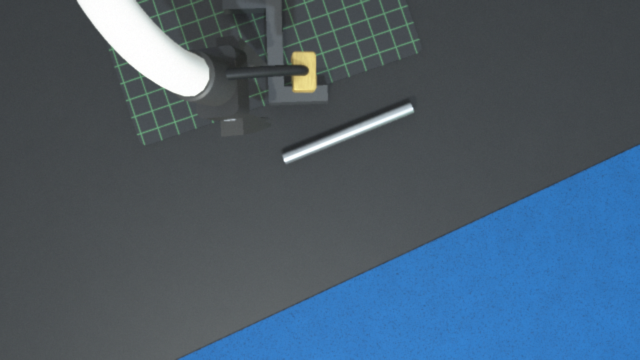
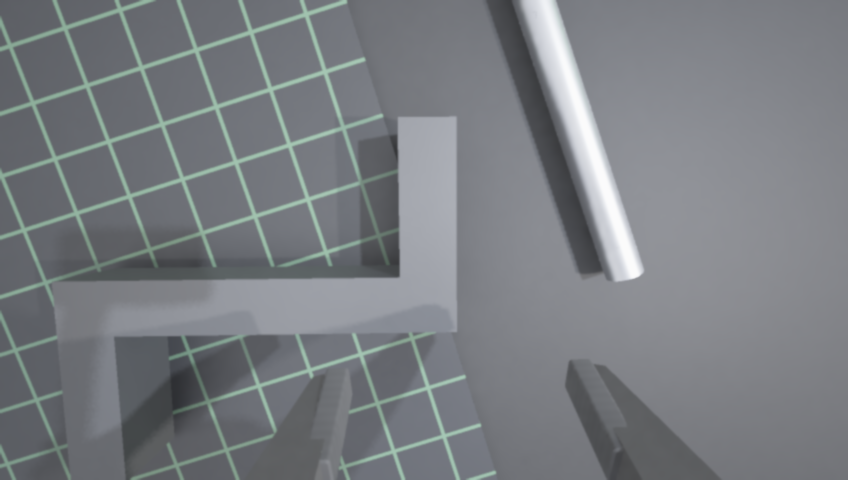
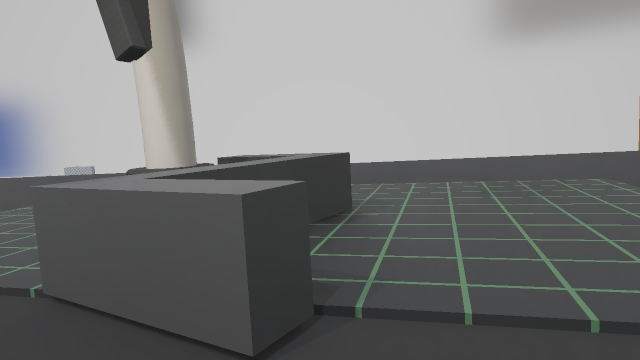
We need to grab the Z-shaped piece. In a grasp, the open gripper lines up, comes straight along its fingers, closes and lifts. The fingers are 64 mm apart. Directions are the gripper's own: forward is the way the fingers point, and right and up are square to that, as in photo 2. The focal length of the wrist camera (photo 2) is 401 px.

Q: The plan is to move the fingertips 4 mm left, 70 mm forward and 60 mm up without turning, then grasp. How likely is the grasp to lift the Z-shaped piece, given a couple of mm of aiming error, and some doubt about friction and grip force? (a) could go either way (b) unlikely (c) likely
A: a

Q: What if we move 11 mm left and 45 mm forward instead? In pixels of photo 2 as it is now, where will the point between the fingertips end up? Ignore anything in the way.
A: [419, 295]

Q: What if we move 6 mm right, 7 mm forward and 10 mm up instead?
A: [475, 332]

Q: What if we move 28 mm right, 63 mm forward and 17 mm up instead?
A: [511, 234]

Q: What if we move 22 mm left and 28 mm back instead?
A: [375, 468]

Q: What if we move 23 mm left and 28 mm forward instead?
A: [386, 321]

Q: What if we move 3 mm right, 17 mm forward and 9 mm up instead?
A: [462, 316]

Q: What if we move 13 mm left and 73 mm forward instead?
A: [415, 261]
